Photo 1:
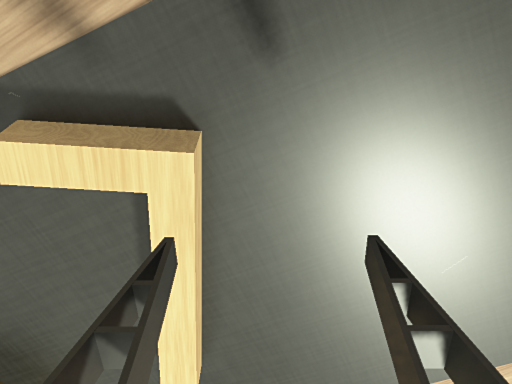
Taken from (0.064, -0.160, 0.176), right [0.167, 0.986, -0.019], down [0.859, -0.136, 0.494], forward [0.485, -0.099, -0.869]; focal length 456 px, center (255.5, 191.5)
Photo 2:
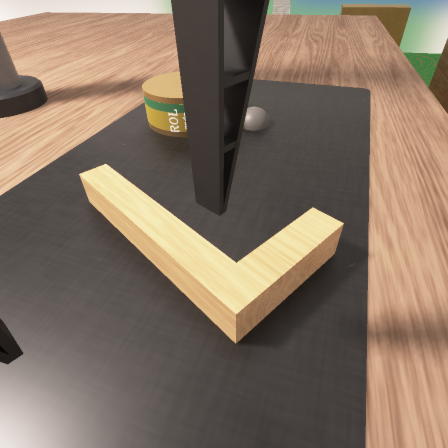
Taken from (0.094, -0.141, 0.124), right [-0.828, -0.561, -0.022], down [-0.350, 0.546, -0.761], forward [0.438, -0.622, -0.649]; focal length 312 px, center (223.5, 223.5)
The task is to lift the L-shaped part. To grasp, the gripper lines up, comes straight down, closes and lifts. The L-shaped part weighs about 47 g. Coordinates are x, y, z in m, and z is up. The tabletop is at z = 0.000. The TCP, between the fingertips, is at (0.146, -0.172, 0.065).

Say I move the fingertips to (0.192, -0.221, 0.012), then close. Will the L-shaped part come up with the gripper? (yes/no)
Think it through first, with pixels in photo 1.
Open fingertips: (119, 272) and (242, 271)
Their height above the table: 0.012 m
Way in: clear.
The fingers overlap it by 0.009 m from their tips.
Width at the pads: 0.018 m
Once gripped, the pads press on it head-on.
Weight: about 47 g
Center of mass: (153, 247), 0.016 m horizontally from the middle of where it's gripped
The pads can hold that.
Answer: yes

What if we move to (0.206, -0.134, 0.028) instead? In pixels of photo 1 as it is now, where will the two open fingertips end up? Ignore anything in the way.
(312, 299) and (446, 298)

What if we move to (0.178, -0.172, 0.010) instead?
(215, 230) and (345, 229)

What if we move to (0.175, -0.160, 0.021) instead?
(240, 238) and (379, 236)

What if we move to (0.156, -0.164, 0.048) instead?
(214, 240) and (380, 238)
